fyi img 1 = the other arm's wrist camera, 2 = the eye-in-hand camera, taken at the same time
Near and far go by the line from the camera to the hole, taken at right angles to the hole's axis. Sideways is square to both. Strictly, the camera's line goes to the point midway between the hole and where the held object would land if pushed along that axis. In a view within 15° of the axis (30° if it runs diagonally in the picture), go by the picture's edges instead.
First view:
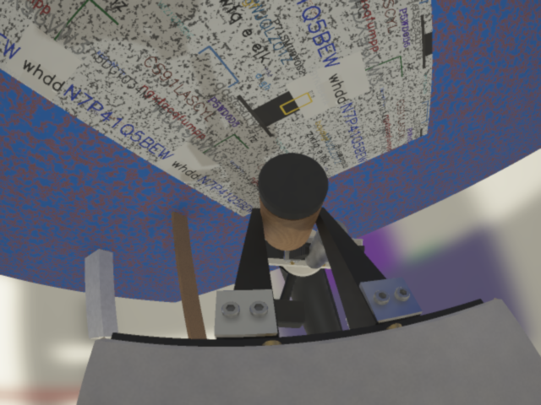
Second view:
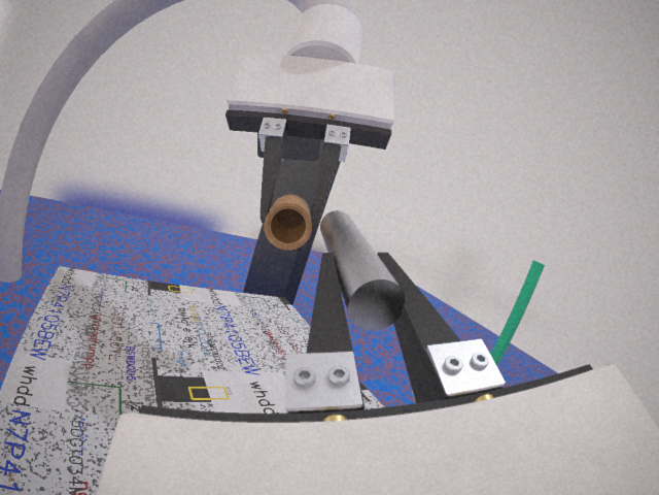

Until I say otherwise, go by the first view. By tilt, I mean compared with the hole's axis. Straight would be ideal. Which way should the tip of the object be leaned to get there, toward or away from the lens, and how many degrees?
Away from the lens, 5°
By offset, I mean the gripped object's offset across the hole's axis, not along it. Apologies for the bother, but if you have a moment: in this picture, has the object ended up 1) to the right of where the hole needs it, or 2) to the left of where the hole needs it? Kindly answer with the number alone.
1
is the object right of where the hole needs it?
yes
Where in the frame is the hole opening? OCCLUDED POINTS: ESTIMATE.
[286, 227]
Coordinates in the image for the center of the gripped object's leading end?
[332, 234]
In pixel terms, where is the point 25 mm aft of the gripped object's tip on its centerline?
[326, 243]
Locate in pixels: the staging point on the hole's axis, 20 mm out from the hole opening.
[285, 237]
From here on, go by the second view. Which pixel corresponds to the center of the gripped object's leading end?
[336, 226]
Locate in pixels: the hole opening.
[288, 226]
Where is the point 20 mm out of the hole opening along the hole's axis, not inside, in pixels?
[286, 234]
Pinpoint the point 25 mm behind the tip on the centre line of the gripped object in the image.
[343, 240]
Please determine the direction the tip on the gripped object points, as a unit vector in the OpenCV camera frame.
[-0.13, -0.36, 0.92]
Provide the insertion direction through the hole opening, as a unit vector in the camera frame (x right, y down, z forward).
[-0.10, -0.29, 0.95]
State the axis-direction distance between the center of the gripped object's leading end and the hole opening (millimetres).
4.8
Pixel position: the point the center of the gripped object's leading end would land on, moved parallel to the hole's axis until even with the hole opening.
[335, 224]
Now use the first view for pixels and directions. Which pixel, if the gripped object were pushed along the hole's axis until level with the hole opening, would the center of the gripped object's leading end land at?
[334, 231]
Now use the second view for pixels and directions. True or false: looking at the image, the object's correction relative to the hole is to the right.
False
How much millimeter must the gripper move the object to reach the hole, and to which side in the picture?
28.0 mm to the left
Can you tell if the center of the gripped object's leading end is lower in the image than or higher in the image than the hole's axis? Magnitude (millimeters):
0.5 mm higher
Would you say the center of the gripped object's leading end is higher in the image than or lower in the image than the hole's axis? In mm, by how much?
0.5 mm higher
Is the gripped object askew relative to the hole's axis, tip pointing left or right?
Left
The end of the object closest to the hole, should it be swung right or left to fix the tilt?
It should be swung right.
